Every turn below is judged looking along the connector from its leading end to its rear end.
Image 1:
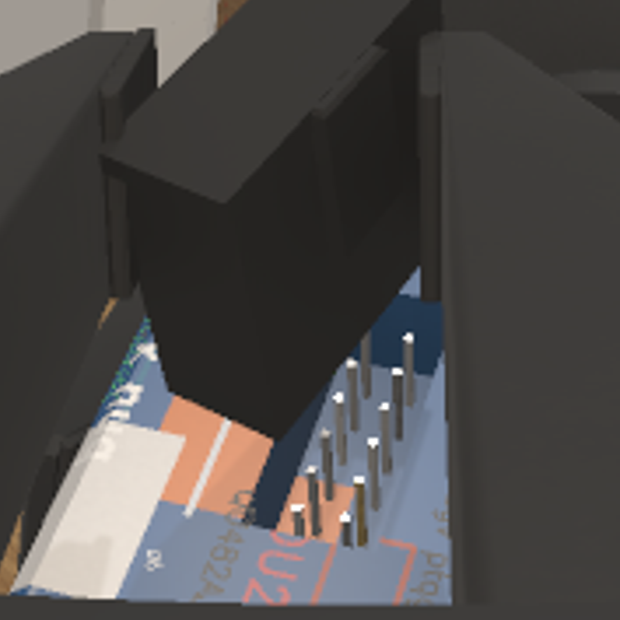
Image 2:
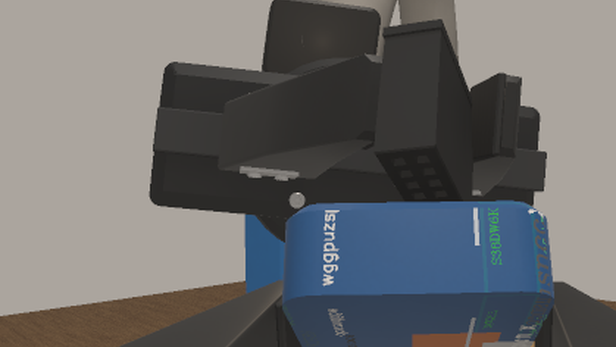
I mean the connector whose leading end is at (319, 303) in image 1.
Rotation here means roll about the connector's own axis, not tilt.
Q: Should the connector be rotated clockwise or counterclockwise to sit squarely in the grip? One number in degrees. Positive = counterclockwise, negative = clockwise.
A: -30.8
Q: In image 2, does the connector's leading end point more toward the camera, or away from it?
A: Toward
